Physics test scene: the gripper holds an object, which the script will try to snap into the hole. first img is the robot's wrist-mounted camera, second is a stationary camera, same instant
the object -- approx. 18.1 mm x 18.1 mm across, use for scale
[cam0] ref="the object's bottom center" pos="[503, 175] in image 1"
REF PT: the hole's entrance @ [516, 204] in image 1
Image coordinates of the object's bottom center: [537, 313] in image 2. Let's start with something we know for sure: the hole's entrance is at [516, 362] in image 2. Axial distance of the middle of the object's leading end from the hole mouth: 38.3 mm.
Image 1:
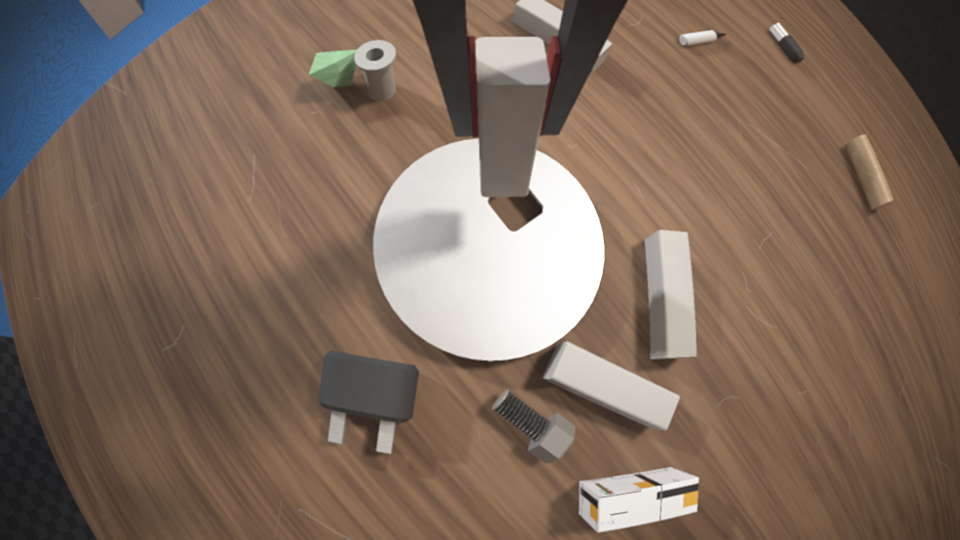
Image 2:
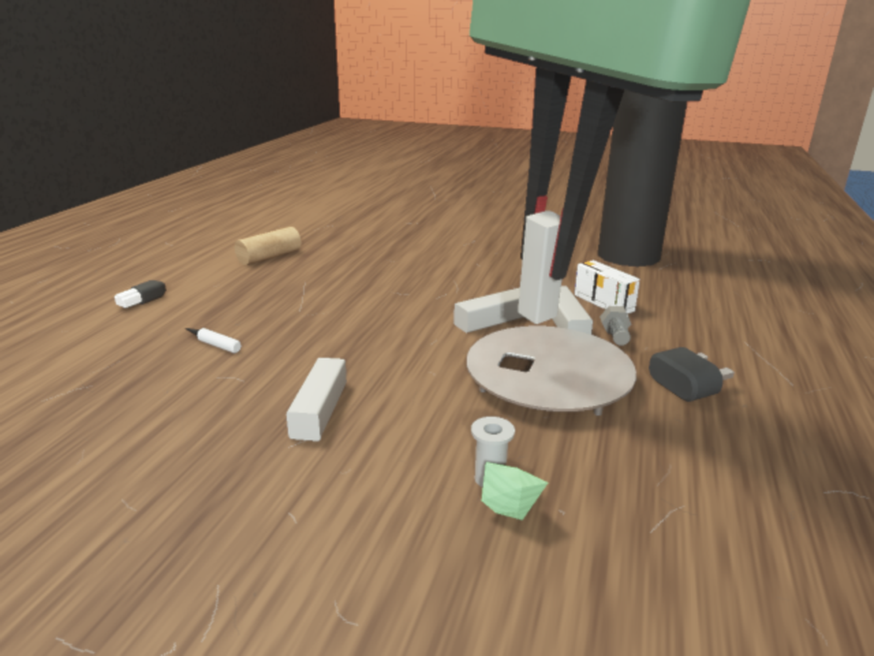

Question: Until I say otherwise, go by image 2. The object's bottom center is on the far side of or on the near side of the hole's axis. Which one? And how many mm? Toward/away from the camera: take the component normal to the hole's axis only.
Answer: Near side, 5.6 mm

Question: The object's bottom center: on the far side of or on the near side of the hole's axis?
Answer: Near side
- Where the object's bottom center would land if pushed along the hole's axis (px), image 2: [532, 367]
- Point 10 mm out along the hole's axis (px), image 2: [517, 348]
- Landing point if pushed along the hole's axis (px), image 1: [492, 212]

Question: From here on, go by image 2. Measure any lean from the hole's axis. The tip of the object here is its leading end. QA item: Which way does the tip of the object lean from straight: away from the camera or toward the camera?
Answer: The tip leans 6° away from the camera.

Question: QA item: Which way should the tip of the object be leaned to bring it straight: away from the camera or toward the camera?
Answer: The tip should be leaned 6° toward the camera.

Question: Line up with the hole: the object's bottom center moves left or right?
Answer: Left

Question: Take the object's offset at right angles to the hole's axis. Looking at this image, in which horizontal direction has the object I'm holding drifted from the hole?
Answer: To the right.

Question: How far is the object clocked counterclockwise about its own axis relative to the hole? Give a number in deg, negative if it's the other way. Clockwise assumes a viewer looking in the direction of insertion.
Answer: -35

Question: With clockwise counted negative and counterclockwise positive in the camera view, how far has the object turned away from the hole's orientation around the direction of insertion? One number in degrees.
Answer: -35°
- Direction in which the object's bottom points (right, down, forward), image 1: [0.02, 0.29, 0.96]
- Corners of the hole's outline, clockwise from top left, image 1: [485, 199], [519, 177], [546, 210], [512, 233]
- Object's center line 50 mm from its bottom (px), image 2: [545, 238]
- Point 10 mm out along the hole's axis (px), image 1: [519, 196]

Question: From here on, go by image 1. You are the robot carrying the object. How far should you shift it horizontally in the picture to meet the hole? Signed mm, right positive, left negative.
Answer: +9.3 mm

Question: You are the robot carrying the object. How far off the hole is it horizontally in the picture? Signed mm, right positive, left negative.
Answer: -9.3 mm
